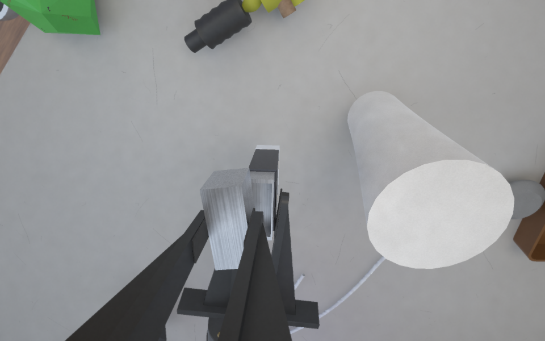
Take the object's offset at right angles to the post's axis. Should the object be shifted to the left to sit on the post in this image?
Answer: No
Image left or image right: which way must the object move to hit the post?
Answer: Image right
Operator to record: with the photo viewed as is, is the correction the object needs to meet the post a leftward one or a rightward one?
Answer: Rightward
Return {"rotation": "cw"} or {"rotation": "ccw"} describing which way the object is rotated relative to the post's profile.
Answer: {"rotation": "ccw"}
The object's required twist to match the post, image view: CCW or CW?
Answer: CW
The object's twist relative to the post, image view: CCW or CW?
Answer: CCW
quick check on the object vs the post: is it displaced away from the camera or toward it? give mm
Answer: toward the camera, 1.4 mm
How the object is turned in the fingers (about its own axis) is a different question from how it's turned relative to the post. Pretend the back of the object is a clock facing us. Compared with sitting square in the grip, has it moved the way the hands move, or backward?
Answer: It has moved backward, 6.6°.
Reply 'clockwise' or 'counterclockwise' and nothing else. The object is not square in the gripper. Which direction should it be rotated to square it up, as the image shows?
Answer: clockwise
